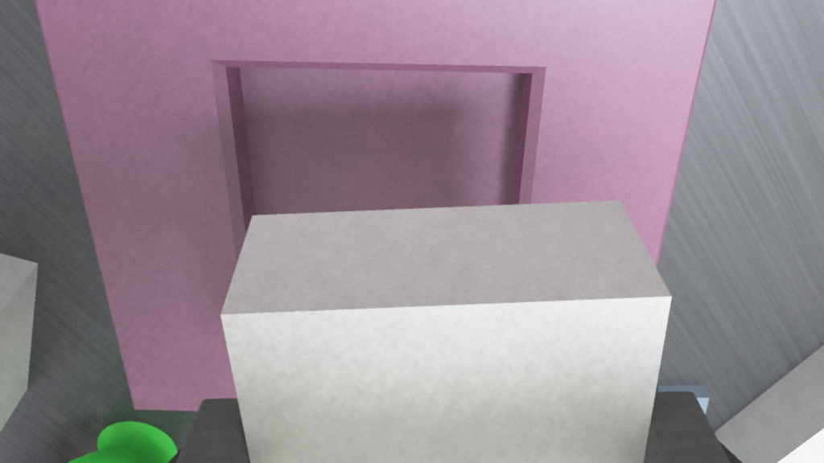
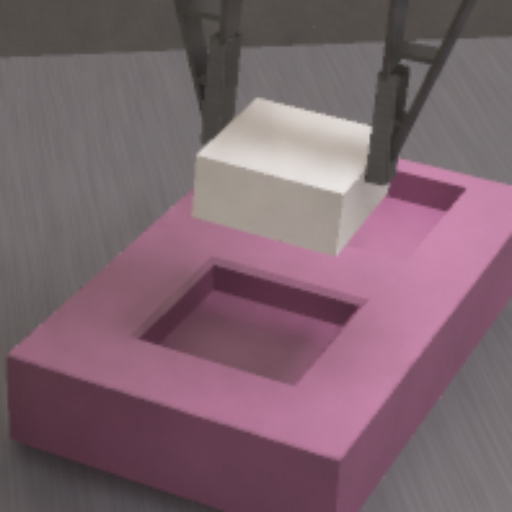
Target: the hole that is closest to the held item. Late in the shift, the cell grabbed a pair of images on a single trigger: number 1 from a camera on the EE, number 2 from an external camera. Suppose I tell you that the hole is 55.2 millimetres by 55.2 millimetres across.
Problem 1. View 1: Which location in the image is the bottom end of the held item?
[439, 351]
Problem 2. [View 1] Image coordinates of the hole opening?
[379, 208]
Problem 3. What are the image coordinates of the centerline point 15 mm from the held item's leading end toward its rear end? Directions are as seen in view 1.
[445, 426]
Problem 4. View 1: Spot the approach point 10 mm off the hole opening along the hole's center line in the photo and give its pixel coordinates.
[376, 235]
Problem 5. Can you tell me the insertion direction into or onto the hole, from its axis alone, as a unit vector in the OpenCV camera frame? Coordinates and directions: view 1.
[0.02, -0.53, 0.85]
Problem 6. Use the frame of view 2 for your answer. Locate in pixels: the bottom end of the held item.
[291, 204]
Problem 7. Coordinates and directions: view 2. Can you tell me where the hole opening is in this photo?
[251, 317]
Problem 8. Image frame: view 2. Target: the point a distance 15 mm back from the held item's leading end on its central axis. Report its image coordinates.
[296, 162]
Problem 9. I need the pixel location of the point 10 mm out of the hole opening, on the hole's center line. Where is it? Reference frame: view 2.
[252, 292]
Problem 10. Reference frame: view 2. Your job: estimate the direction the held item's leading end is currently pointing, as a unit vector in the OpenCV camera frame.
[-0.07, 0.84, 0.54]
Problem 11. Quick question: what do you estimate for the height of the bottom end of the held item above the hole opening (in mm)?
45
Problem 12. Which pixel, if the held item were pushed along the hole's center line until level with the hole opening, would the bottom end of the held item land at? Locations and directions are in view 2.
[284, 323]
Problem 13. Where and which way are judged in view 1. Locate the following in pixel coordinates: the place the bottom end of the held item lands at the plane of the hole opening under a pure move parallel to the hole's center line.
[436, 199]
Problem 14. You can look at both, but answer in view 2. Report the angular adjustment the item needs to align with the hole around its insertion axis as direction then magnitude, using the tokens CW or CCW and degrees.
CW 3
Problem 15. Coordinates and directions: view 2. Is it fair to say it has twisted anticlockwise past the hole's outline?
Yes
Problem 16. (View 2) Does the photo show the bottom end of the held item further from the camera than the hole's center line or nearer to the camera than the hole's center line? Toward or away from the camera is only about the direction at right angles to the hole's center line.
nearer
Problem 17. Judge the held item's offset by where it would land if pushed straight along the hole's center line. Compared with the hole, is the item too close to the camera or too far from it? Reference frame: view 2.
Too close
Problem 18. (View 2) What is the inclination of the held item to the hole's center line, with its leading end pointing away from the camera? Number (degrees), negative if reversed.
0
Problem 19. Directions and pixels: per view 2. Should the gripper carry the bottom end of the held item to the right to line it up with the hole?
no
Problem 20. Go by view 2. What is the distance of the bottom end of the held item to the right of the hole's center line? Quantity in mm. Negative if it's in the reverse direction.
11
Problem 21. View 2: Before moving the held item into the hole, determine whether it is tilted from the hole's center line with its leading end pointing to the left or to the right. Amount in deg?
3° left
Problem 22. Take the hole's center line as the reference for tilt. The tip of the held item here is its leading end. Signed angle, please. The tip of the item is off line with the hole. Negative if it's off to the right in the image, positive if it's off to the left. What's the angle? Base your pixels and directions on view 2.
3°
